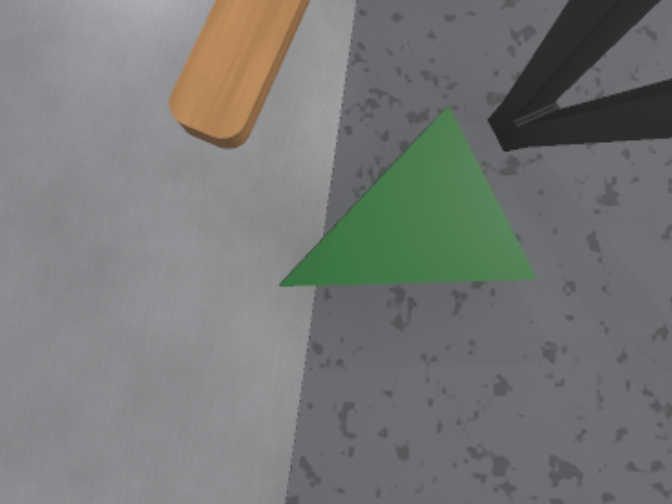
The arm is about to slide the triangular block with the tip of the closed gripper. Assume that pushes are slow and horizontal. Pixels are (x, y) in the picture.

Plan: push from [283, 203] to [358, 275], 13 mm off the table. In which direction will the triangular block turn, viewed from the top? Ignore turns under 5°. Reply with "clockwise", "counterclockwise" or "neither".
counterclockwise
